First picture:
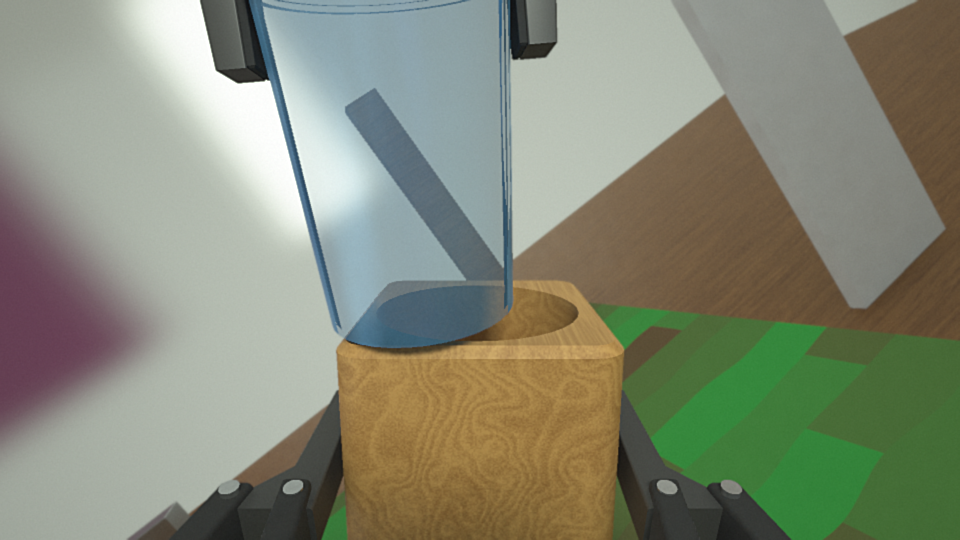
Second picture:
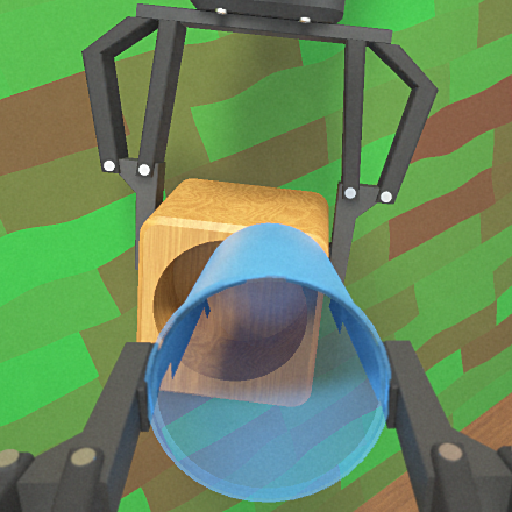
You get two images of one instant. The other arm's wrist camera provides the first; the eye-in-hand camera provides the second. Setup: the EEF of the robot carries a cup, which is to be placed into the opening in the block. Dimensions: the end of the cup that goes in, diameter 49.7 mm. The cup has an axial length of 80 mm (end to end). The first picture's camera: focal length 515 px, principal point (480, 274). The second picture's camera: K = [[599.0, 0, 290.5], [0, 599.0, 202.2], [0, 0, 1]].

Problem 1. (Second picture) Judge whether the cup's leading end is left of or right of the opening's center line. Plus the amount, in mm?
11.9 mm right
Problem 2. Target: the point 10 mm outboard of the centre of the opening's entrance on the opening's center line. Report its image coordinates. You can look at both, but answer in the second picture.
(225, 325)
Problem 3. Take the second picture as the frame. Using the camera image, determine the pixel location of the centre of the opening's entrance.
(229, 313)
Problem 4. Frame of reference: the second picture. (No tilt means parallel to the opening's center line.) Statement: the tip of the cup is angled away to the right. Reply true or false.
false
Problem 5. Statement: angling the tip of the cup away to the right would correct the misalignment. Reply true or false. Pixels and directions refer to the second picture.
true
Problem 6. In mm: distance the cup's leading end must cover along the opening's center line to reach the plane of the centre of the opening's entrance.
4.8 mm
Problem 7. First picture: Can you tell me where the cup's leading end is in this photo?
(423, 306)
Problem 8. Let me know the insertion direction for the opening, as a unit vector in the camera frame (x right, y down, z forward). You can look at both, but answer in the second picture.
[0.06, -0.29, 0.95]
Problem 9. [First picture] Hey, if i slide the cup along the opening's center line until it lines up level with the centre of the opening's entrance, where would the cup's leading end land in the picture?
(424, 323)
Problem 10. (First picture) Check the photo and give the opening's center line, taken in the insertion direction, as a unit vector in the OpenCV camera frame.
[0.00, 0.98, 0.21]
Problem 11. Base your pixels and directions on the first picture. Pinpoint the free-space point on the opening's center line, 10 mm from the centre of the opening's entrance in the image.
(477, 276)
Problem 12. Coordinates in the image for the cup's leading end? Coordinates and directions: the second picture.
(269, 287)
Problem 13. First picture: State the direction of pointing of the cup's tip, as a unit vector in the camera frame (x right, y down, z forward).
[0.08, 0.94, 0.32]
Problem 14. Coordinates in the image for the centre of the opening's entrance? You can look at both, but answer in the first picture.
(477, 308)
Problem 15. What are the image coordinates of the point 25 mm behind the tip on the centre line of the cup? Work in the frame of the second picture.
(269, 311)
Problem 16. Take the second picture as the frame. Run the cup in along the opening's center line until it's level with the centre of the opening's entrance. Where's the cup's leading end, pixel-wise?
(270, 281)
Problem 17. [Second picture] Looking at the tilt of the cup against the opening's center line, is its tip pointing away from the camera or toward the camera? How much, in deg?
8° away
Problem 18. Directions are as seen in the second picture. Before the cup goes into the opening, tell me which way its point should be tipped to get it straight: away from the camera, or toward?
Toward
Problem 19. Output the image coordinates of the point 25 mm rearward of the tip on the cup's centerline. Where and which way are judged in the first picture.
(412, 218)
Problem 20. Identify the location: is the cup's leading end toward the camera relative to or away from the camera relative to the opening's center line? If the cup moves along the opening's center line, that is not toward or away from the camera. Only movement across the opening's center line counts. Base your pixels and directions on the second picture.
Toward
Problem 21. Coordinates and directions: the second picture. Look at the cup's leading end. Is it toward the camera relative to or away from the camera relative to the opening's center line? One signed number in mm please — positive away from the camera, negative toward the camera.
-17.9
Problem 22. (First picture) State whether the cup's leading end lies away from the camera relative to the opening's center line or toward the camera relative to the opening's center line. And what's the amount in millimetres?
14.7 mm toward
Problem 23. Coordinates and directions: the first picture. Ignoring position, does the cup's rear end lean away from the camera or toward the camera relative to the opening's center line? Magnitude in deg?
7° toward
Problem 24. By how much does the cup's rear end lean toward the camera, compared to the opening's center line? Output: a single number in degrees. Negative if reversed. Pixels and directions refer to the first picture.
7
